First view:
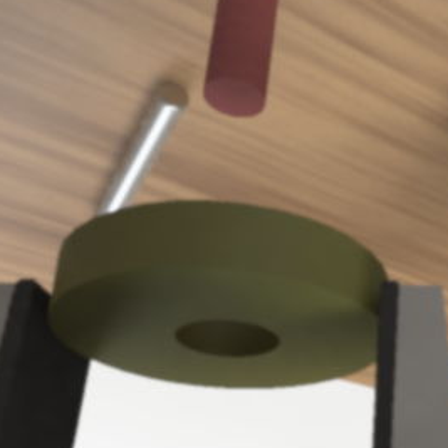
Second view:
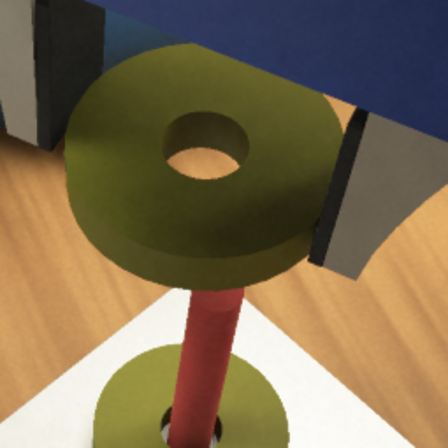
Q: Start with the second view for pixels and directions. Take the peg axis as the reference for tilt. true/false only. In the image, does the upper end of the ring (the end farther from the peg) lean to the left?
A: true
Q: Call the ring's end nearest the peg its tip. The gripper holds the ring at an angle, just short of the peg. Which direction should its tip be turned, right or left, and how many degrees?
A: Left, 2 degrees
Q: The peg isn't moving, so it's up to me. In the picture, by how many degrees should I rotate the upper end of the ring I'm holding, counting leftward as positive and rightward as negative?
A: -2°
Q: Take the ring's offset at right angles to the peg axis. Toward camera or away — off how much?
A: 2.0 mm toward the camera.
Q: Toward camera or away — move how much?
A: 2.0 mm away from the camera.
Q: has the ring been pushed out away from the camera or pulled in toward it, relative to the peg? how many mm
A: pulled in toward the camera, 2.0 mm
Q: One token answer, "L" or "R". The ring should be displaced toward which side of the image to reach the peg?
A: R
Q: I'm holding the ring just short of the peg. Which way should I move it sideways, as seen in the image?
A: Right.
